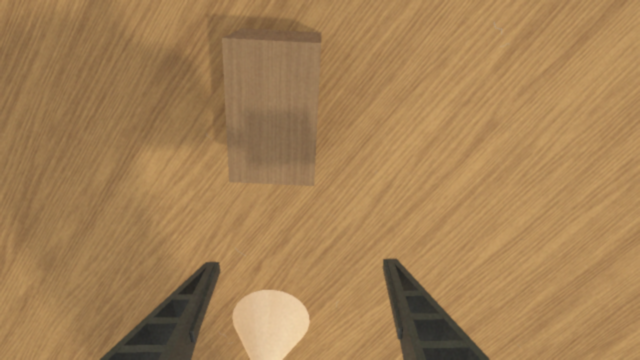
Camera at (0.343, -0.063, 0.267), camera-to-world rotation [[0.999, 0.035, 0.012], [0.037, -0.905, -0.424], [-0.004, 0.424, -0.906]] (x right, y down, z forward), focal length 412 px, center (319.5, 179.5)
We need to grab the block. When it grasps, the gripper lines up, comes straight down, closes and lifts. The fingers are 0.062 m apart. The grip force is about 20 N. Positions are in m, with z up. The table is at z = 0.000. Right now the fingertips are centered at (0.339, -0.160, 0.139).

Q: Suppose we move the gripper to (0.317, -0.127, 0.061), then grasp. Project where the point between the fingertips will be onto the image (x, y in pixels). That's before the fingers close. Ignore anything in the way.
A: (266, 119)

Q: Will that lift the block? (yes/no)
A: no
